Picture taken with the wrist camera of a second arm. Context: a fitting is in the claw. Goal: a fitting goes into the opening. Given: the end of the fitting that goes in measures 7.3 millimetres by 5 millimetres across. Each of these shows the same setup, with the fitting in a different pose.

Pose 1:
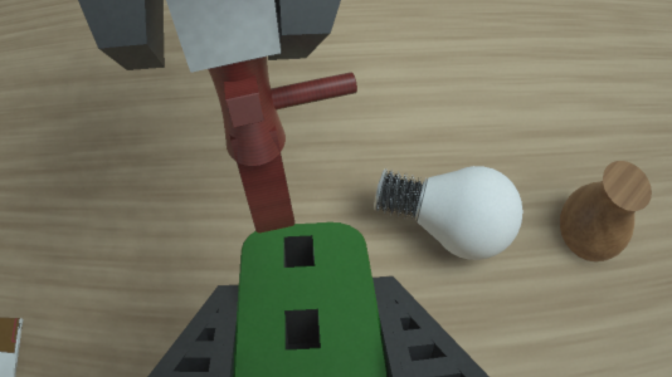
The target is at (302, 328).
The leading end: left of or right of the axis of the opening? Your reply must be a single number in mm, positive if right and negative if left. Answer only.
-2.7
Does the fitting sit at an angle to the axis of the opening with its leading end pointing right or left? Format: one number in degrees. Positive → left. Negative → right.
-6
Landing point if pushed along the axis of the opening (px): (286, 330)
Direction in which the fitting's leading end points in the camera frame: [0.15, 0.80, 0.57]

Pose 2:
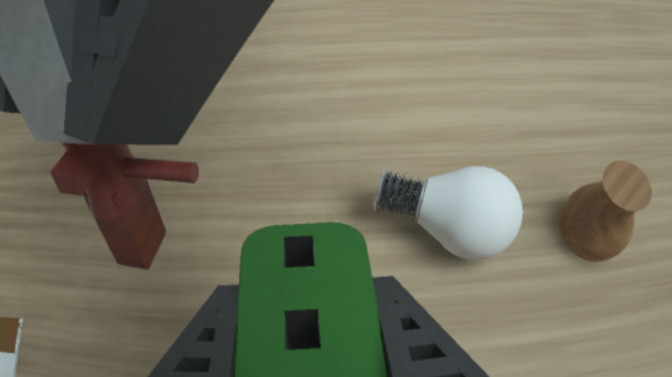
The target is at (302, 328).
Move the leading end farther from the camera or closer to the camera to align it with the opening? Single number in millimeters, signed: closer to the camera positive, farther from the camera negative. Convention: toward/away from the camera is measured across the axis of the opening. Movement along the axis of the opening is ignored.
6.1
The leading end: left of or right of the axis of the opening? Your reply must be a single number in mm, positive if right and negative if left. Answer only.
-21.4
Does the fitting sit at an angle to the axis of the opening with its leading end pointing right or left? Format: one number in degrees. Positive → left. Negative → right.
-3
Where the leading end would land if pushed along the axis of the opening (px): (174, 328)
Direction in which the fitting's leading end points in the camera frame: [0.09, 0.79, 0.61]

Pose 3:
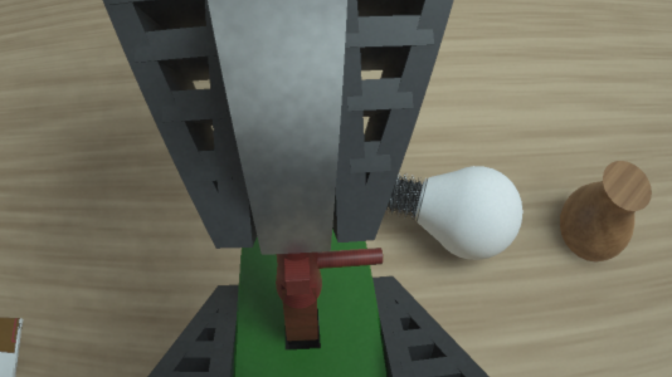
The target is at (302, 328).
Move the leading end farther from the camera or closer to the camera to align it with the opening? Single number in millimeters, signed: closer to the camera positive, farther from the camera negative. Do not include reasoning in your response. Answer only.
0.0
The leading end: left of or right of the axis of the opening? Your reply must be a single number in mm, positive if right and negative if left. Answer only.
0.0
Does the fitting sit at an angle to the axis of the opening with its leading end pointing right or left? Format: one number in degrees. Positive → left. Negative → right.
0
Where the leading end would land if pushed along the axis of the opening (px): (302, 328)
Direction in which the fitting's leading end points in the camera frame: [0.05, 0.81, 0.58]

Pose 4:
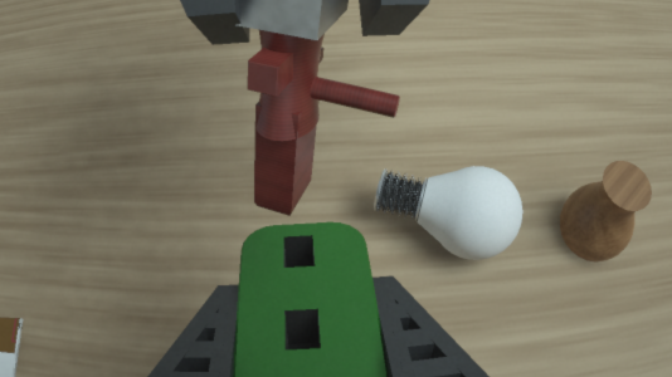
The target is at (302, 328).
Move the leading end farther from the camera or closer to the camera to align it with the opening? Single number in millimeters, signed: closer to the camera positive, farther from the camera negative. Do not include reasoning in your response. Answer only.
1.3
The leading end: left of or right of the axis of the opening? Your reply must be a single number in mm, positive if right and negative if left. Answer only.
-1.2
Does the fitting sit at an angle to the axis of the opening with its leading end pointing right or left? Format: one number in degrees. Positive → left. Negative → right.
6
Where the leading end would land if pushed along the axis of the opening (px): (294, 323)
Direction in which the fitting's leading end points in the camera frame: [-0.05, 0.83, 0.55]

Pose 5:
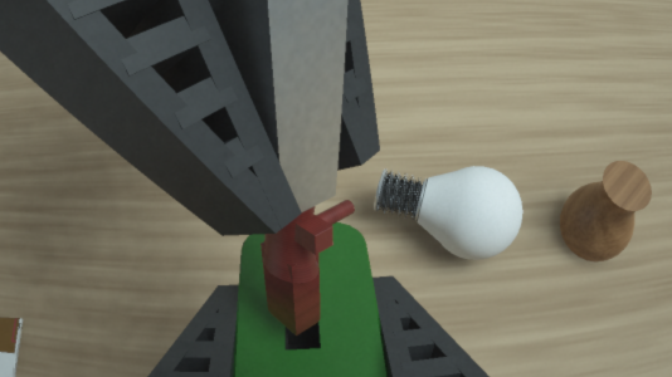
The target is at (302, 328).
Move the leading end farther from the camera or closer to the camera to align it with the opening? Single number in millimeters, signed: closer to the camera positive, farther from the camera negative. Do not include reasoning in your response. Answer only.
-0.6
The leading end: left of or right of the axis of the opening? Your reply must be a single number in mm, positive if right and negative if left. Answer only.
-1.2
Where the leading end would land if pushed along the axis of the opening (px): (295, 332)
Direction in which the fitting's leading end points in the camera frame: [0.05, 0.90, 0.43]

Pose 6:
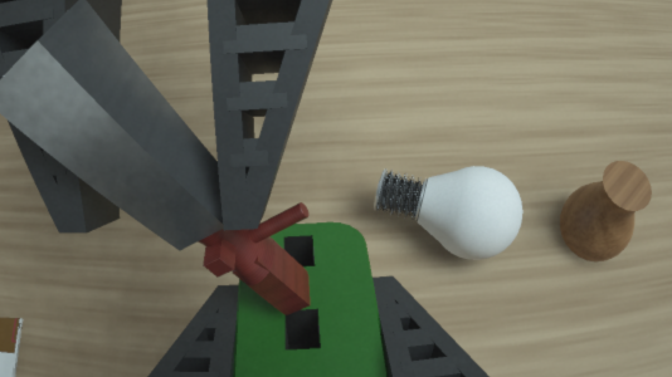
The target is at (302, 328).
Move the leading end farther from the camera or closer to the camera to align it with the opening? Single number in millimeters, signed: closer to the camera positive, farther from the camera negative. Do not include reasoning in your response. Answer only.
5.4
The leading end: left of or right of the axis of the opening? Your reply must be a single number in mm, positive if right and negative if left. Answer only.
-0.2
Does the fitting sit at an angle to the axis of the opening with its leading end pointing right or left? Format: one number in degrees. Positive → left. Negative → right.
-32
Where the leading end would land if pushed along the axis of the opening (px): (299, 304)
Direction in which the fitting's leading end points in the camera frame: [0.57, 0.66, 0.48]

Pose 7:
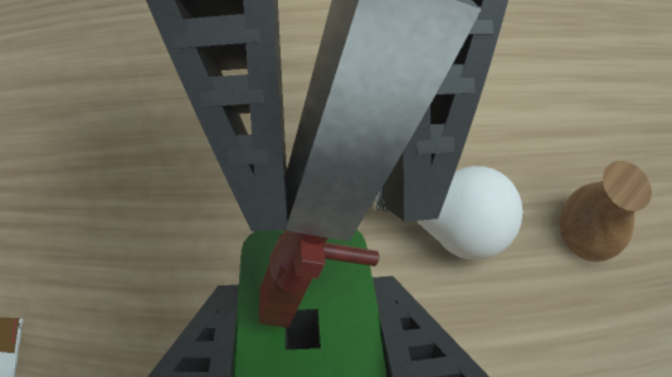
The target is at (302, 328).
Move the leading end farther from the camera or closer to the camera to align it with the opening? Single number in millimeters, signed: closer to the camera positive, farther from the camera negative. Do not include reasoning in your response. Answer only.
2.6
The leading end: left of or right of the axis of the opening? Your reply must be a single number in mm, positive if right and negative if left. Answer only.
-4.6
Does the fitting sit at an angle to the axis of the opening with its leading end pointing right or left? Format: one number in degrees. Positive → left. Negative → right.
19
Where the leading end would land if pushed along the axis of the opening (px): (274, 319)
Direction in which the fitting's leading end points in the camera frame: [-0.27, 0.80, 0.54]
